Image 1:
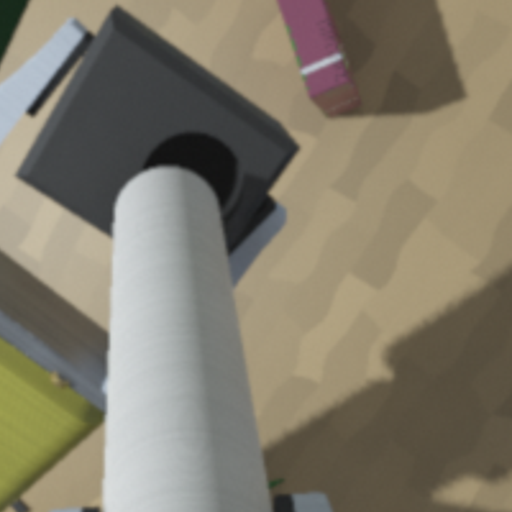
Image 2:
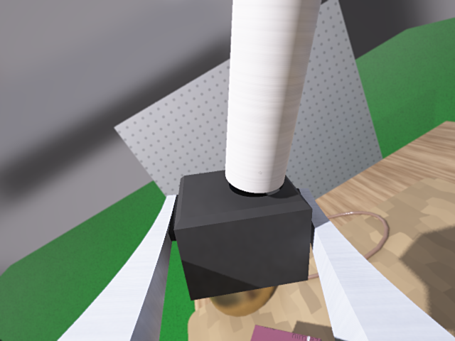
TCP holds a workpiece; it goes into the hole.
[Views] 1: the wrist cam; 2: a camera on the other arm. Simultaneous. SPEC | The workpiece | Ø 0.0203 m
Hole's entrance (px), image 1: [191, 185]
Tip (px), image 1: [167, 217]
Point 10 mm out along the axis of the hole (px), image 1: [193, 197]
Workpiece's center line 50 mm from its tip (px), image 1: [177, 365]
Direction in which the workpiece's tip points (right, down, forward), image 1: [-0.04, -0.62, 0.79]
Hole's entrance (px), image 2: [256, 182]
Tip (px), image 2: [254, 174]
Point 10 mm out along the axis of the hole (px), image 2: [254, 158]
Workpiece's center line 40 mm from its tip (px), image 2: [270, 45]
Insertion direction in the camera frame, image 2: [0.10, 0.90, 0.42]
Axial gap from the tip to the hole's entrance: 7 mm
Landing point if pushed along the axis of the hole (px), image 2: [255, 191]
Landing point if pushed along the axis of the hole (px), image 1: [166, 208]
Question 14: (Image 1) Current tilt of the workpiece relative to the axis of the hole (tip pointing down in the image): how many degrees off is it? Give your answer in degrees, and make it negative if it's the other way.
-11
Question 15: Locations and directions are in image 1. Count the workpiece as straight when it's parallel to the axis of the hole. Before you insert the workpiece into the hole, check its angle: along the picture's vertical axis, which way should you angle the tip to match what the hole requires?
Down
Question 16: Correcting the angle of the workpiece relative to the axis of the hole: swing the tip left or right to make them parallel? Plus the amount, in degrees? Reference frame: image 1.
Right, 1°
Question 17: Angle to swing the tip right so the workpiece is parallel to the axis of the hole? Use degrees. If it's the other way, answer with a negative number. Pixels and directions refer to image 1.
1
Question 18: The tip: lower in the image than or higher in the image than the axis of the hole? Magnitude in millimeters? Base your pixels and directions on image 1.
Lower, 5 mm
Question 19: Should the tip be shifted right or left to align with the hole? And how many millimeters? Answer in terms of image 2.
0 mm
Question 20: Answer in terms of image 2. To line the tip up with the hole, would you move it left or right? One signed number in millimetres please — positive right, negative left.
0
